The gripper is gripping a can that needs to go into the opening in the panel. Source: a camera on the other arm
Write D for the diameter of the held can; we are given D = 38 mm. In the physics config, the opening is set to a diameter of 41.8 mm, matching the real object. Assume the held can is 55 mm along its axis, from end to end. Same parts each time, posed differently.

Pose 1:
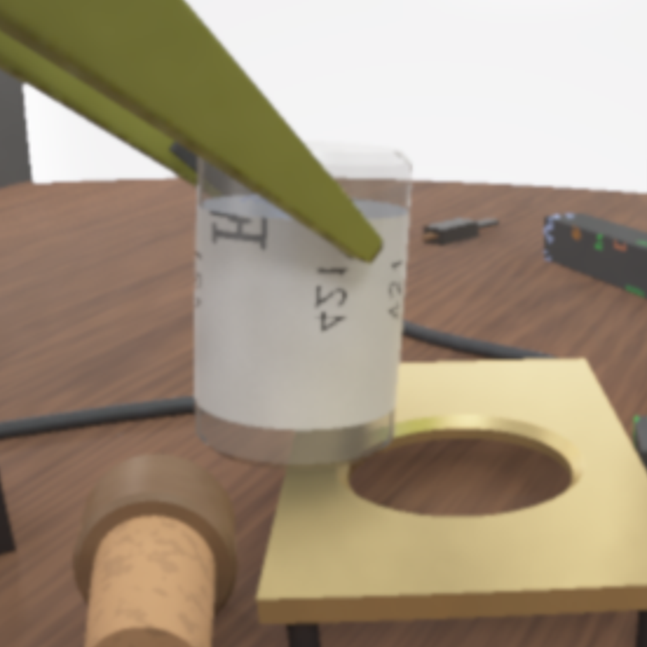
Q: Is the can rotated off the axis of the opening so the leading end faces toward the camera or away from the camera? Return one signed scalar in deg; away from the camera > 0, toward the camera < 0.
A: -3

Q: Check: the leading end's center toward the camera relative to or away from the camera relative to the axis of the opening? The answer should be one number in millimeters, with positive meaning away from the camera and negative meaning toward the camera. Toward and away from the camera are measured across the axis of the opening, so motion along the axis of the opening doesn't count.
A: +10.0

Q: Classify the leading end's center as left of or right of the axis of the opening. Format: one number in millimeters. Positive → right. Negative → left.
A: -30.7

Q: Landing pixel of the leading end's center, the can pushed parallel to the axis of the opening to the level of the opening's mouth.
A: (295,447)

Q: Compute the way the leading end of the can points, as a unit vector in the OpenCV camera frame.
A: [-0.07, 0.92, 0.38]

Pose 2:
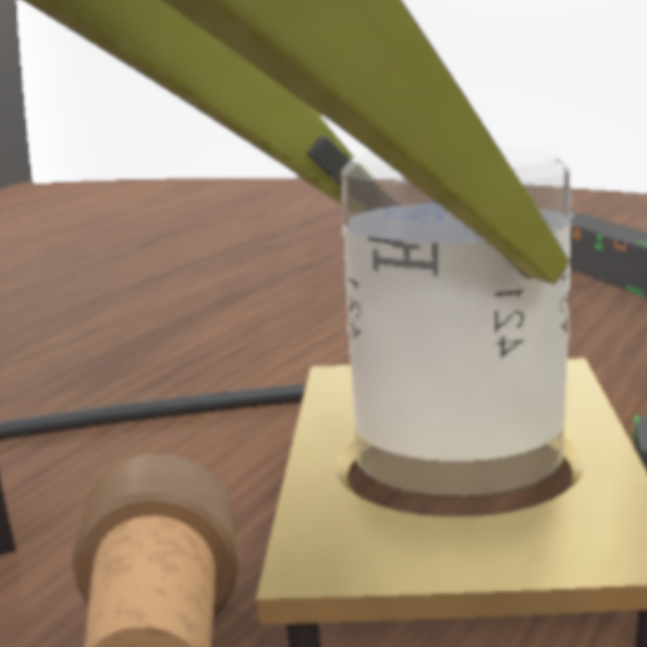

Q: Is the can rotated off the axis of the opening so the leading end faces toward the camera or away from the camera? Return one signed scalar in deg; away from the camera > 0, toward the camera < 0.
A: 0

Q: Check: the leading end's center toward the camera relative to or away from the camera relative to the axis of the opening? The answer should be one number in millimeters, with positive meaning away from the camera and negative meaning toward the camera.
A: 0.0

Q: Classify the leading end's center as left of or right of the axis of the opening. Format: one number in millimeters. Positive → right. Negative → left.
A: 0.0

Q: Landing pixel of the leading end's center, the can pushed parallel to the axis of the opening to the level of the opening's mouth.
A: (460,460)

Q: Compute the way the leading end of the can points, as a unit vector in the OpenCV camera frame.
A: [0.02, 0.90, 0.44]

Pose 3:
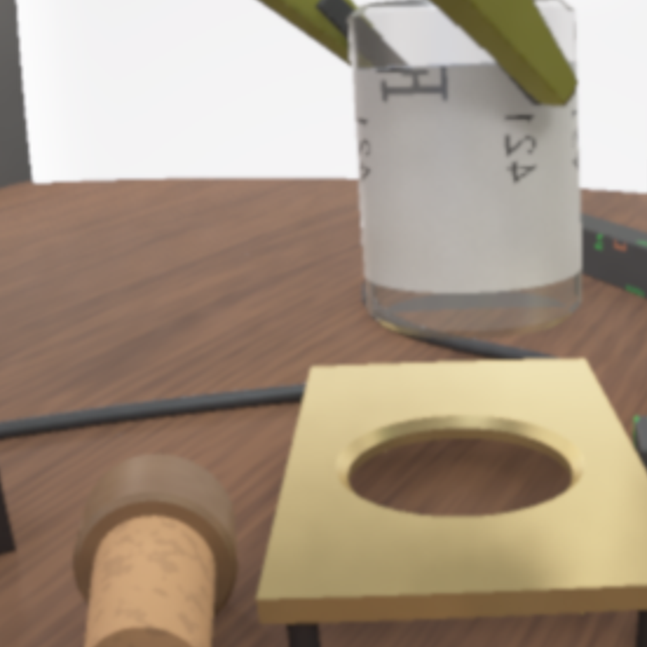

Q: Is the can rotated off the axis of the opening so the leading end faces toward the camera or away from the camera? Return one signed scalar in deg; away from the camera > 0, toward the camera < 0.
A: -1

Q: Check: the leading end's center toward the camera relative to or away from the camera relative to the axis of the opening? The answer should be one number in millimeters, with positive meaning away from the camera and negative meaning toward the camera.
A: +5.6

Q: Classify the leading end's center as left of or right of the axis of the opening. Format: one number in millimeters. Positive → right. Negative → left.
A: +2.9

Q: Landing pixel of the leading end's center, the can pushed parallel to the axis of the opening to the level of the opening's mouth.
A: (475,448)

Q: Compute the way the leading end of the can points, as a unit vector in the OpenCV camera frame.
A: [0.05, 0.91, 0.42]

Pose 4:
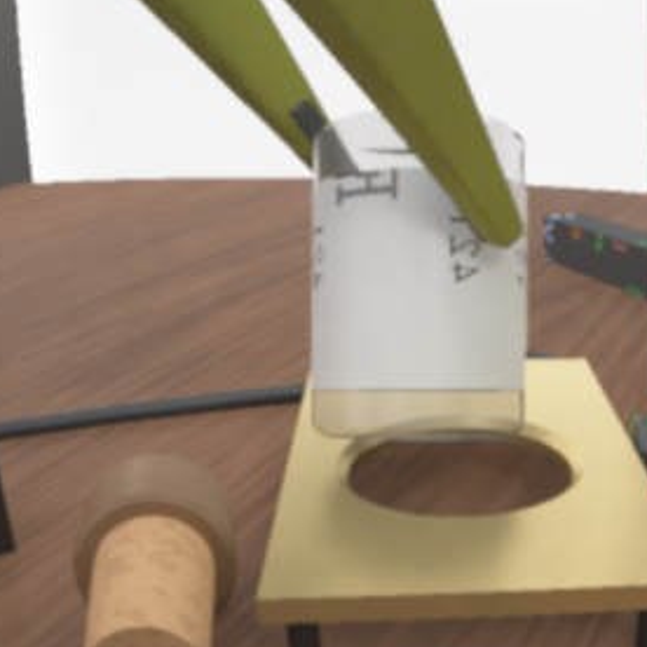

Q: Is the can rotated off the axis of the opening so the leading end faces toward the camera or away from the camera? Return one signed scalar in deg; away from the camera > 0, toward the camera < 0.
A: -21

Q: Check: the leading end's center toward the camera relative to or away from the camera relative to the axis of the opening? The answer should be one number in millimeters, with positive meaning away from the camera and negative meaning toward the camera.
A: -3.0

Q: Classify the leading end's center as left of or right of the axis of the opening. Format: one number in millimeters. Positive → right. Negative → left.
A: -7.5

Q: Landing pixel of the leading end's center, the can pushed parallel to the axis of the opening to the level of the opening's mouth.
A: (418,468)

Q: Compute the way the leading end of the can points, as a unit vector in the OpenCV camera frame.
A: [-0.01, 1.00, 0.09]

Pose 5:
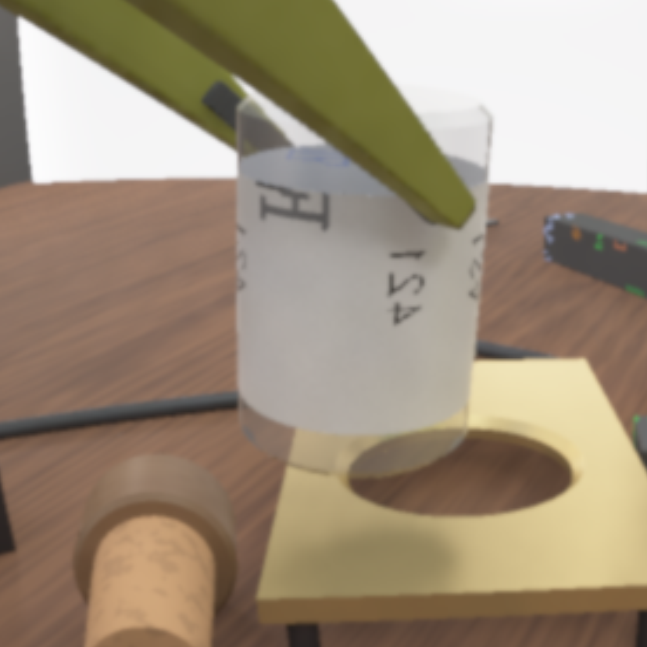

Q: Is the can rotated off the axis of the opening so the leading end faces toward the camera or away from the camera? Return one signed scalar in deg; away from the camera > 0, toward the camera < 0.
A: +4

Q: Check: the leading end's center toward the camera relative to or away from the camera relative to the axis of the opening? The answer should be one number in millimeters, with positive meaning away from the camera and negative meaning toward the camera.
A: -12.1

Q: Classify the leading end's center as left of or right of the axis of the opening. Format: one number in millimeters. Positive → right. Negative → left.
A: -18.4

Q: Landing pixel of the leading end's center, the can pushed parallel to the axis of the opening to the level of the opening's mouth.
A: (357,492)

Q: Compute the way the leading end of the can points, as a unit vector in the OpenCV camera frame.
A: [-0.06, 0.86, 0.50]

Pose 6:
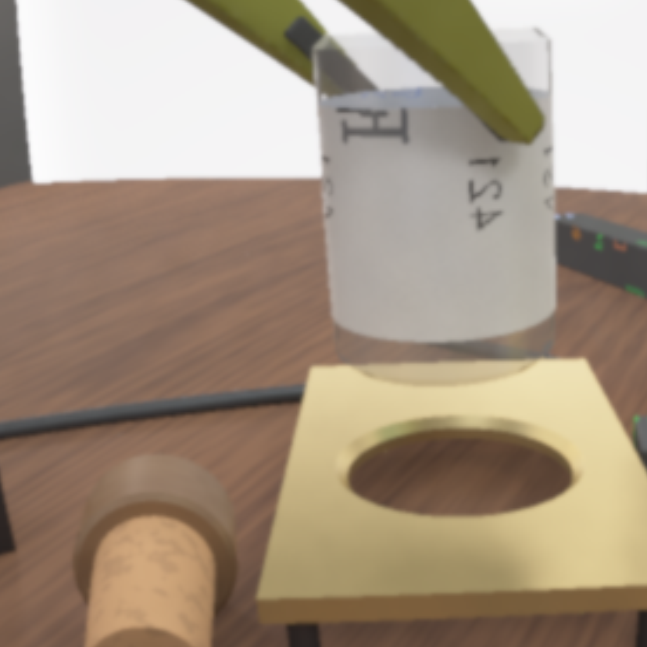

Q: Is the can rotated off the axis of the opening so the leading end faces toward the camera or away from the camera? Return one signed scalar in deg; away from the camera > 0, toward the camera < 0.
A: +2

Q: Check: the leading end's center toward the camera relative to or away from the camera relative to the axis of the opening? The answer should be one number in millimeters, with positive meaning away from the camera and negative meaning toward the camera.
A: -1.4

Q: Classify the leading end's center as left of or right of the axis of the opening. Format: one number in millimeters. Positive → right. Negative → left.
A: -2.3

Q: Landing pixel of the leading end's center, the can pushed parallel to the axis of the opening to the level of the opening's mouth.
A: (447,463)

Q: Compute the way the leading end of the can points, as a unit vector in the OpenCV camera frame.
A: [0.04, 0.88, 0.47]

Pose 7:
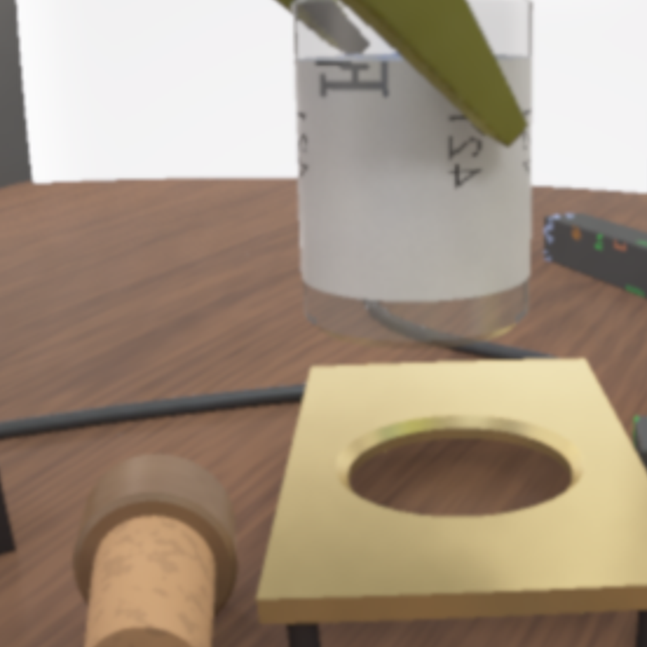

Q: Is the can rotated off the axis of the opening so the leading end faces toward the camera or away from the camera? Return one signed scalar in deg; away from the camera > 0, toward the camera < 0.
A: +1

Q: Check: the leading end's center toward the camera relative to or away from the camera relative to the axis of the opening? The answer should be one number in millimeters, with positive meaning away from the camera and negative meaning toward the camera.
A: -2.9

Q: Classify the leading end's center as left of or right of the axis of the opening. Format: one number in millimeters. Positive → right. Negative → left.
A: -7.2

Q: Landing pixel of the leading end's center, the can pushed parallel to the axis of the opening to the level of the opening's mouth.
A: (420,467)

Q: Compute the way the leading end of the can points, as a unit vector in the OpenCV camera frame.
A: [0.01, 0.89, 0.45]

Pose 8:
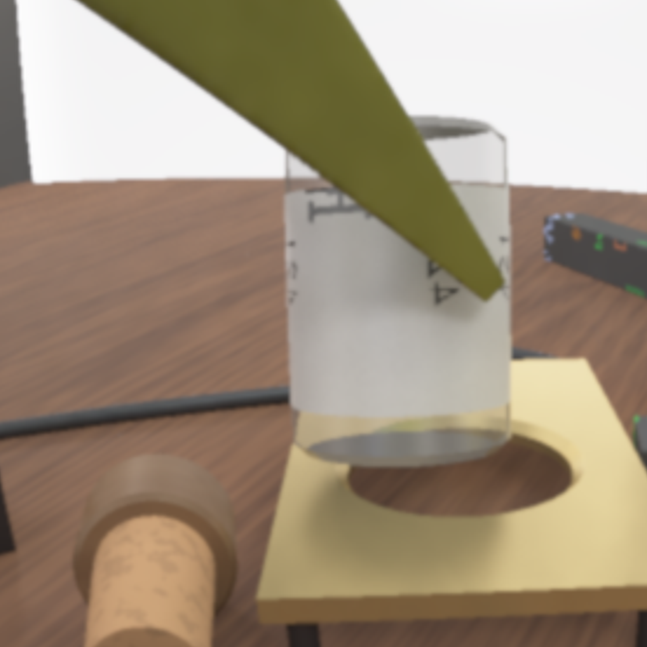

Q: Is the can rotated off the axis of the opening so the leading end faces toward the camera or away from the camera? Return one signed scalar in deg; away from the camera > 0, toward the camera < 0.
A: -13

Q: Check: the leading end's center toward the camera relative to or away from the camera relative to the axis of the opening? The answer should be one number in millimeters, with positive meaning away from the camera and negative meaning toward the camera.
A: -6.6

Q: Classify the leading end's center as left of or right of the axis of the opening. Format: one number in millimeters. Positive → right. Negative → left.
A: -10.3

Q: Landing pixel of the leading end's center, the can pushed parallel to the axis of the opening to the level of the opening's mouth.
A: (403,476)

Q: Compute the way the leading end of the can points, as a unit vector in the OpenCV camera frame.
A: [0.02, 0.97, 0.22]
